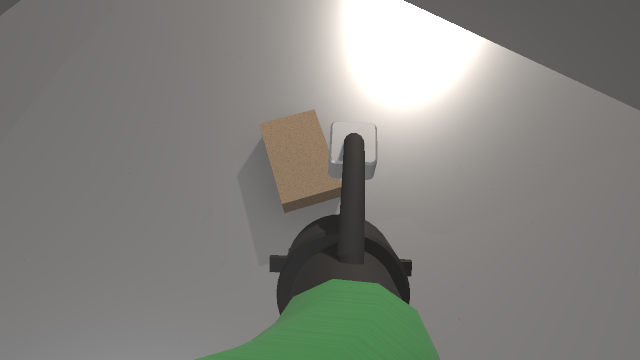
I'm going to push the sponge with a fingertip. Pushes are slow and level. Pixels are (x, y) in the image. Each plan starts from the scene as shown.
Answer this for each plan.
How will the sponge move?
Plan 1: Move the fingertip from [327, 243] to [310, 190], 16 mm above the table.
It slides along with almost no turn.
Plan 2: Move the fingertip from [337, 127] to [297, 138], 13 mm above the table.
It slides, and turns counterclockwise by about 30° (seen from above).
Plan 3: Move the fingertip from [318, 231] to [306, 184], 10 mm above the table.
It slides along with almost no turn.
